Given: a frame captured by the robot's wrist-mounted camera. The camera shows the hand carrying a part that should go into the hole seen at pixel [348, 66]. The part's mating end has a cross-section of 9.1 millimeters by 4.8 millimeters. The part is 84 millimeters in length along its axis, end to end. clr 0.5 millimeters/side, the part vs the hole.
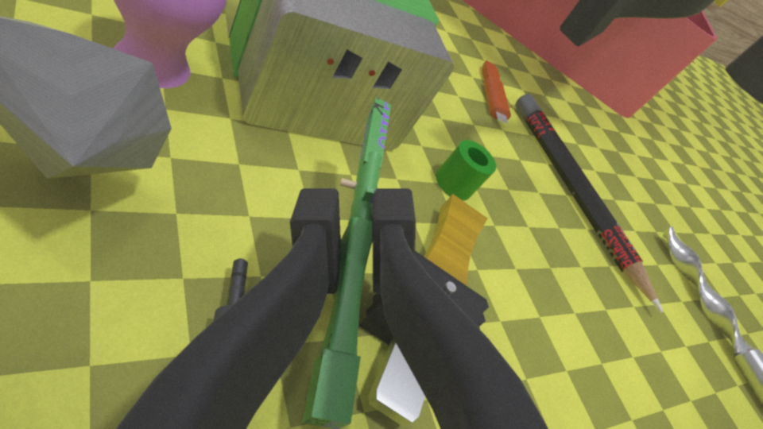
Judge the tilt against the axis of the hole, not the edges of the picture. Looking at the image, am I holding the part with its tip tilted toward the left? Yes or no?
No

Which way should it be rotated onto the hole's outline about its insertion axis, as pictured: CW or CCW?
CW

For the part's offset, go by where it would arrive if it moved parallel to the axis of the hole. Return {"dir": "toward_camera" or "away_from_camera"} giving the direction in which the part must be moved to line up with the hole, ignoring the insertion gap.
{"dir": "toward_camera"}

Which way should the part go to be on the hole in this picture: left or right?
left

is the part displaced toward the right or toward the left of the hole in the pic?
toward the right
